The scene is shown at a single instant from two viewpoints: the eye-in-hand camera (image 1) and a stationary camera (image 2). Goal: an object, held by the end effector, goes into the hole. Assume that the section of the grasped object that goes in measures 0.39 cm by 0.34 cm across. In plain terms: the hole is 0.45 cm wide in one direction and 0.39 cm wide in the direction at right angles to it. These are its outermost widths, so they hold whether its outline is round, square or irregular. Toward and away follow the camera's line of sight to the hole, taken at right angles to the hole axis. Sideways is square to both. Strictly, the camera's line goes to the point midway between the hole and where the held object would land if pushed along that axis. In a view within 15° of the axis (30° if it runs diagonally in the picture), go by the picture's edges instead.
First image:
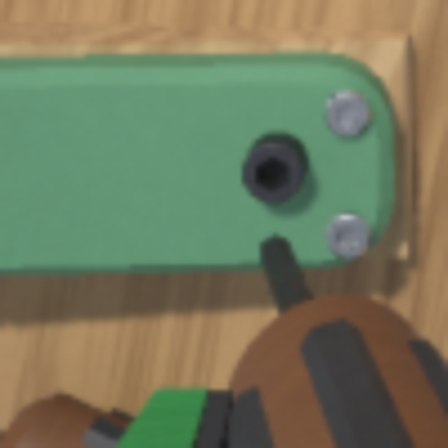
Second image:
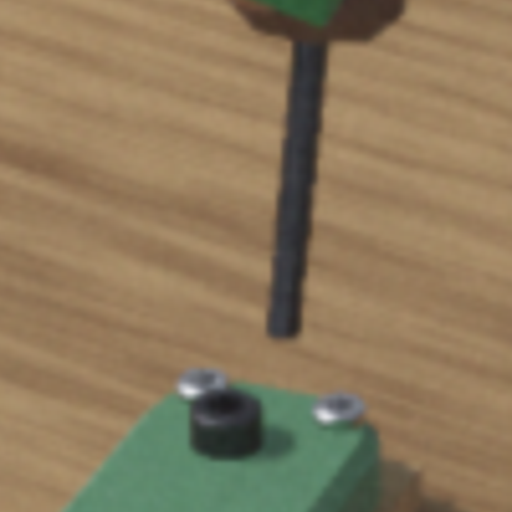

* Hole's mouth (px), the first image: (272, 174)
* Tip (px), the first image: (274, 249)
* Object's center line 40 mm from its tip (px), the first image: (339, 421)
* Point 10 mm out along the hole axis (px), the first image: (259, 204)
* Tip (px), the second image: (282, 337)
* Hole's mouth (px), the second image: (226, 404)
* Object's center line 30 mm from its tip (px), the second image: (309, 55)
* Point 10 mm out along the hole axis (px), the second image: (224, 321)
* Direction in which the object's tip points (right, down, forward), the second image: [-0.11, 0.98, 0.18]
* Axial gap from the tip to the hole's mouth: 8.5 mm
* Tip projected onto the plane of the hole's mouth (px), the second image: (283, 408)
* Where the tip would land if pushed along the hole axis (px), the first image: (284, 221)
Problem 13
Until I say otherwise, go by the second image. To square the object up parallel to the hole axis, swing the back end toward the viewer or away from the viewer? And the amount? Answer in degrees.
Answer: Toward, 15 degrees
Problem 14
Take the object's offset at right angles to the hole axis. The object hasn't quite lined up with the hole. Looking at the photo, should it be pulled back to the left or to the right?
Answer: It should be pulled back to the left.
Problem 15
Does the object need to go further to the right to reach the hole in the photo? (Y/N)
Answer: N
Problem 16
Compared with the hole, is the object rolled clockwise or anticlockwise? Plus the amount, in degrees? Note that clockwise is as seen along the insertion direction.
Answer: Can't tell exactly from this view: somewhere between 20 degrees clockwise and 13 degrees anticlockwise. I'd look again from closer, or from another side.
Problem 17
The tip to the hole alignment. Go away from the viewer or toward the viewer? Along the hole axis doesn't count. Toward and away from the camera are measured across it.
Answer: Away
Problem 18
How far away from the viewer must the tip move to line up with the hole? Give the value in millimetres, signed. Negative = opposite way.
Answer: 1.0
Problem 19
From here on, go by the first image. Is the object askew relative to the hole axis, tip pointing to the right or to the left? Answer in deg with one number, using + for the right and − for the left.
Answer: -15
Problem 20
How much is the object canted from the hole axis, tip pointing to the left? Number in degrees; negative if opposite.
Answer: 15
